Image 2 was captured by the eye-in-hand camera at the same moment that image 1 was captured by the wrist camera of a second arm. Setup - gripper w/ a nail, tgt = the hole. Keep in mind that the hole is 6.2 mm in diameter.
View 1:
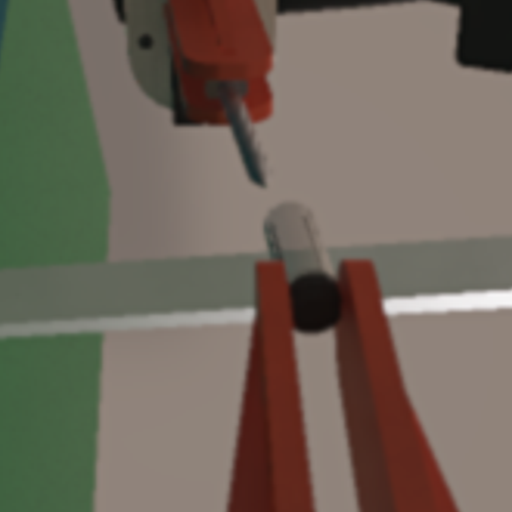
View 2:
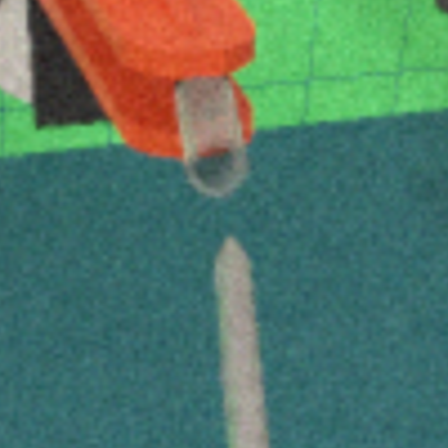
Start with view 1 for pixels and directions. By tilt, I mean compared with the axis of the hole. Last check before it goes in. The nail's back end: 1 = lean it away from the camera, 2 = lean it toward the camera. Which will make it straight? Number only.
2
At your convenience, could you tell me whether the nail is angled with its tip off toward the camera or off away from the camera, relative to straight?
Toward
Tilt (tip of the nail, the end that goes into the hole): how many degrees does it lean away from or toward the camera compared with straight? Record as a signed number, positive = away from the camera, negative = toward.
-1.9°
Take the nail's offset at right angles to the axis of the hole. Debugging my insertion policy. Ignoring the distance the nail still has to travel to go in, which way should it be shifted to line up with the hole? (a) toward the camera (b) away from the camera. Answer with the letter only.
b
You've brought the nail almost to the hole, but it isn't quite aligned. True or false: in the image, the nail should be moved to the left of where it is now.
False
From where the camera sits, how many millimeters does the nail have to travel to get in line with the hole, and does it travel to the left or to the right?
2 mm, to the right
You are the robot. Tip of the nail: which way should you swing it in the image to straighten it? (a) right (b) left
b
